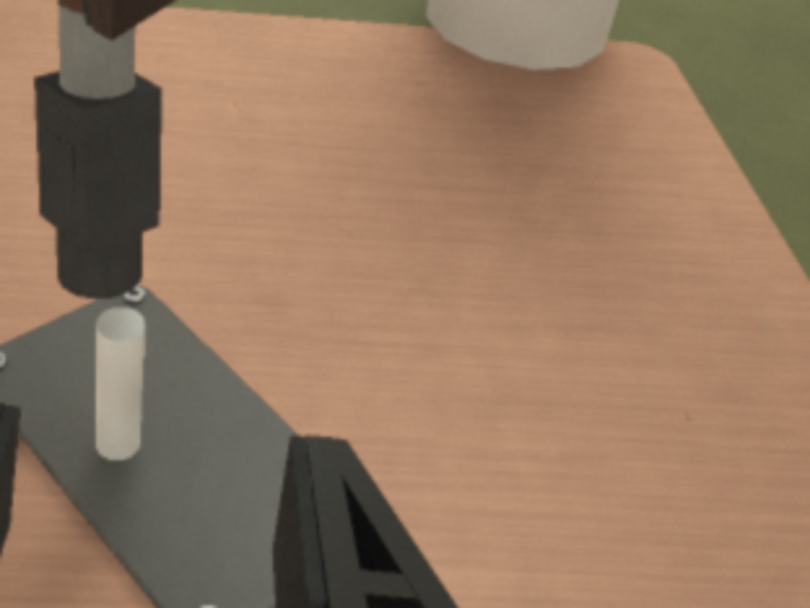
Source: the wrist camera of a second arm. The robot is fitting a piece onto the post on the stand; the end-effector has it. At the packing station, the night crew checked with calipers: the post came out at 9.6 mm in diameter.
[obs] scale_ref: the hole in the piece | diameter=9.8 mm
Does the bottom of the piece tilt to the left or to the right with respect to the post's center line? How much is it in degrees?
Right, 1°

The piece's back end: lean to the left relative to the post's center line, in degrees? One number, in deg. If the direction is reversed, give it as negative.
+1

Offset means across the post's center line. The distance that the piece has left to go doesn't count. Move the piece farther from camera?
No

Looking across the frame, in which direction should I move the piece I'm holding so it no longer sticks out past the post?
To the right.

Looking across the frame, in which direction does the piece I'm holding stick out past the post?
To the left.

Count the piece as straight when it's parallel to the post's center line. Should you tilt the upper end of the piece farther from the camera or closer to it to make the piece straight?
closer

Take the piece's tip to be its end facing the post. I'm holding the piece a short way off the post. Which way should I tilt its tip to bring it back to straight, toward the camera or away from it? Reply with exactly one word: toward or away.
away
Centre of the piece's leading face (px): x=100, y=275
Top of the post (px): x=120, y=324
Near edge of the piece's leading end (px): x=99, y=300
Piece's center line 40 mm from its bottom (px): x=98, y=88
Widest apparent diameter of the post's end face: 48 px
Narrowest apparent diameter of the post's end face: 34 px
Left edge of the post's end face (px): x=96, y=324
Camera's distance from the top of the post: 22.3 cm
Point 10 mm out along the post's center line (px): x=121, y=286
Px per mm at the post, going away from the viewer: 3.6
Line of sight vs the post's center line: 45°
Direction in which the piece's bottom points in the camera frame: [-0.06, 0.89, 0.46]
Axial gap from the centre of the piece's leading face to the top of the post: 10 mm
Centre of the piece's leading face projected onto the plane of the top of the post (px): x=100, y=312
